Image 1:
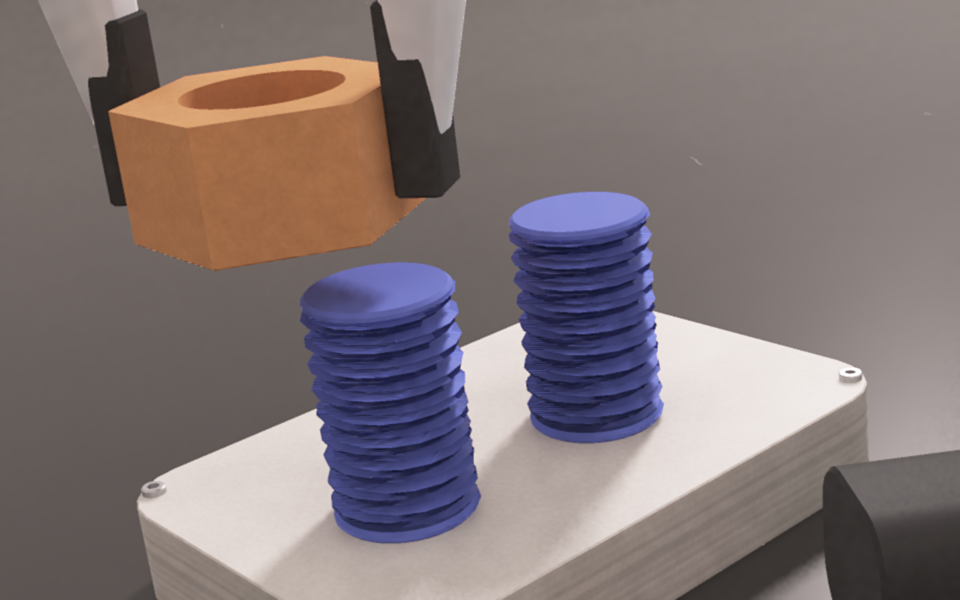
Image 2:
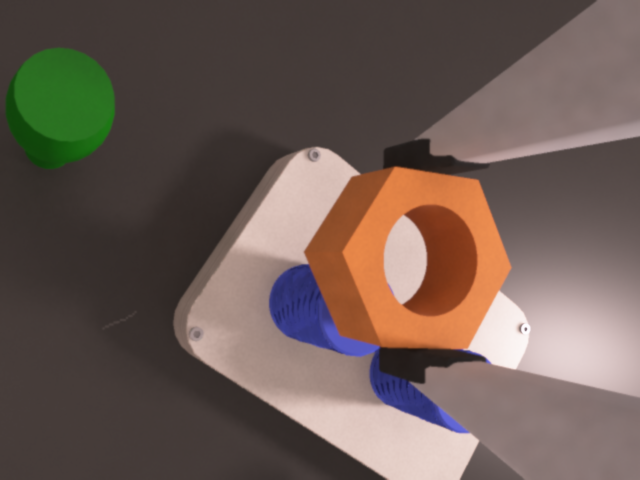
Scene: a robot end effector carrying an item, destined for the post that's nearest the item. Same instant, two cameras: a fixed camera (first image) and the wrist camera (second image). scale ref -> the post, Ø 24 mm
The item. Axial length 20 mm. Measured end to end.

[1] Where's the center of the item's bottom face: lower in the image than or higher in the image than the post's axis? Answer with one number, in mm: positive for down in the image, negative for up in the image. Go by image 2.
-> -13.9
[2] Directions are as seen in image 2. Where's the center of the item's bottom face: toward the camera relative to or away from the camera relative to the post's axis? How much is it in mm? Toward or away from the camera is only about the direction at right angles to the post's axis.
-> 0.1 mm away
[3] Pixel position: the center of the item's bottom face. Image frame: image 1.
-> [283, 221]
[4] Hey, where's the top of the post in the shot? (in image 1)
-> [375, 286]
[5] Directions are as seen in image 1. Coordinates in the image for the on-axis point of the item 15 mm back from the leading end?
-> [267, 124]
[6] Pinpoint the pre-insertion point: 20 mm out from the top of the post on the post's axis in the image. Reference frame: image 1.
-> [357, 157]
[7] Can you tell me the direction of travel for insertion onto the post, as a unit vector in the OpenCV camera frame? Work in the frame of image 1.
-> [0.11, 0.93, 0.34]
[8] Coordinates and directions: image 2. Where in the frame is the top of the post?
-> [359, 311]
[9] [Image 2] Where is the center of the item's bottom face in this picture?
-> [385, 259]
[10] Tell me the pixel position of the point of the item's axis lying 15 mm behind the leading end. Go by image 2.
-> [418, 260]
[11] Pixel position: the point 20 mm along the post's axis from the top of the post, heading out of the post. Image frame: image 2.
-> [400, 319]
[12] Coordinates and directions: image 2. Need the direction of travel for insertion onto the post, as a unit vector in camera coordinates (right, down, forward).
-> [-0.42, 0.01, 0.91]
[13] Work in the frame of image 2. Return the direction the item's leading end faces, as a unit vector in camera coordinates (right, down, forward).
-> [-0.42, 0.01, 0.91]
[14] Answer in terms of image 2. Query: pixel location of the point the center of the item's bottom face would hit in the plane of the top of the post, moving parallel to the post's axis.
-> [365, 258]
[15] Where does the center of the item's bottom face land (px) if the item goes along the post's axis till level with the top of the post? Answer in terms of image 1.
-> [293, 284]
